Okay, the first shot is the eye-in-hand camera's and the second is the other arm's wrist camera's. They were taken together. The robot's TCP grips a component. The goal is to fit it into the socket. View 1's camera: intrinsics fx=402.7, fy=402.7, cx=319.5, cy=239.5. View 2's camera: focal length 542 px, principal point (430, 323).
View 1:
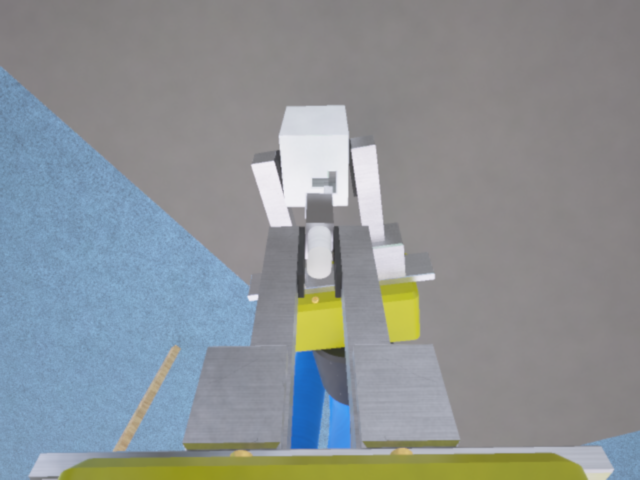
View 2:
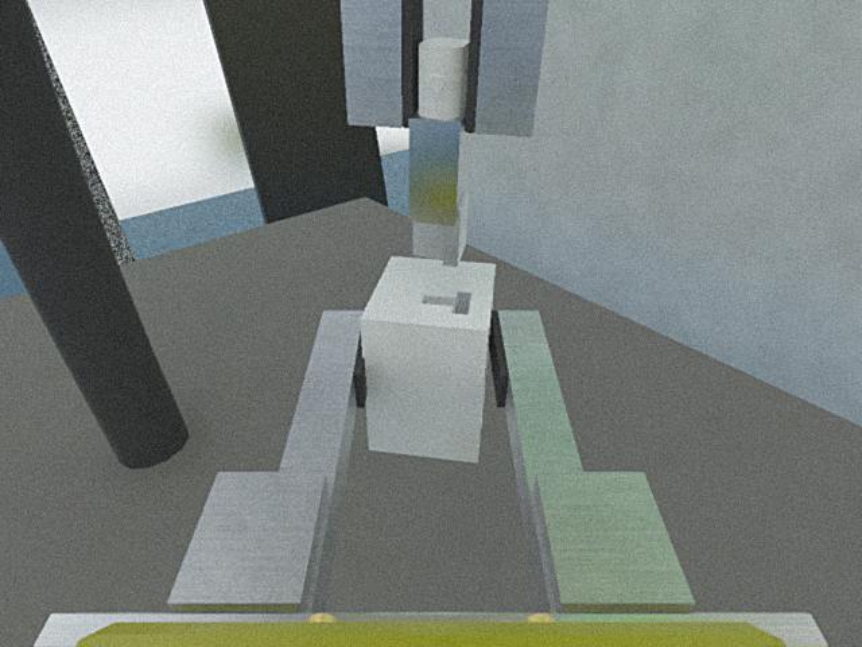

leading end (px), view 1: (318, 196)
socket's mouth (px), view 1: (324, 183)
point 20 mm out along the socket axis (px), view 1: (323, 201)
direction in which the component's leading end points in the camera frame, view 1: [-0.01, -0.60, 0.80]
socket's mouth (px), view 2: (446, 299)
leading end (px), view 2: (438, 254)
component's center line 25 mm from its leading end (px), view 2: (441, 164)
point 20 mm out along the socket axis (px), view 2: (448, 235)
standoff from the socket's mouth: 14.4 mm
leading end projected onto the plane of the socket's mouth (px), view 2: (437, 299)
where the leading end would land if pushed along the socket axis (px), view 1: (318, 184)

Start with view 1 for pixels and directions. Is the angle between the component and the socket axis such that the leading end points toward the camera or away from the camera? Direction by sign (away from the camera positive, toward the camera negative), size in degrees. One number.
-2

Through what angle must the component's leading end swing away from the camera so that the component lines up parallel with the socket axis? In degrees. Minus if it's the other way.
2

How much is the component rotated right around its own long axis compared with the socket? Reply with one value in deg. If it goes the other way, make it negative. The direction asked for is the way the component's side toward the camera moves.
3
